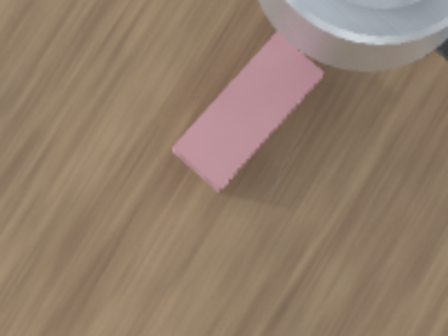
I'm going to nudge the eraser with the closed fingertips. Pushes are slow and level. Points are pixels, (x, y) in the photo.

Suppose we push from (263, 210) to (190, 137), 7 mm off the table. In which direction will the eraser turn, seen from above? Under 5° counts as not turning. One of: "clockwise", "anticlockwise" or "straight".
clockwise
